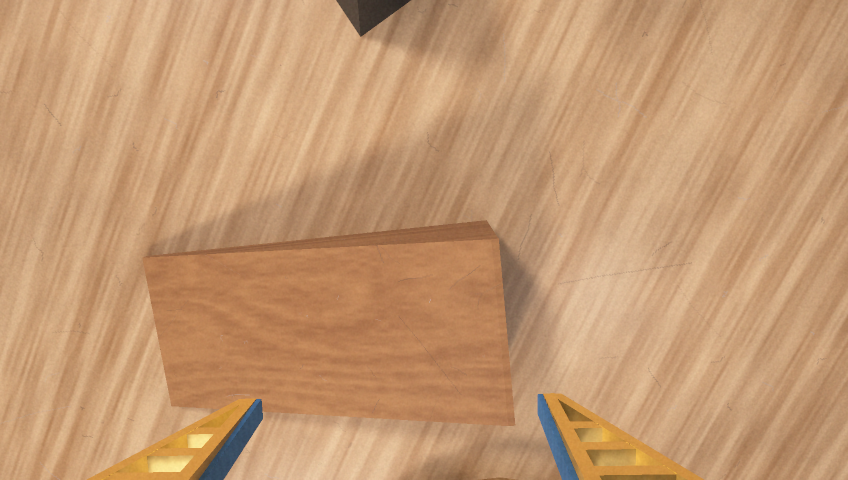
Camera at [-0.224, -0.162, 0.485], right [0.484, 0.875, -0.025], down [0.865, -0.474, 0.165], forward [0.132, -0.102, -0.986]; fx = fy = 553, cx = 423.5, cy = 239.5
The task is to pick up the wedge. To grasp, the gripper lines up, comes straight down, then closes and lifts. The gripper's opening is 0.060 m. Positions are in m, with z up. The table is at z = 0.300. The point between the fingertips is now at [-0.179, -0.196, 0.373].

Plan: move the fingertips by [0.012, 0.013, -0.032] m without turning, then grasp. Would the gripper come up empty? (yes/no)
yes

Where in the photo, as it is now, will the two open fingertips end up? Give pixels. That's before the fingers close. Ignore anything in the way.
[362, 368] and [579, 364]

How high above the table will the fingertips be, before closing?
0.040 m
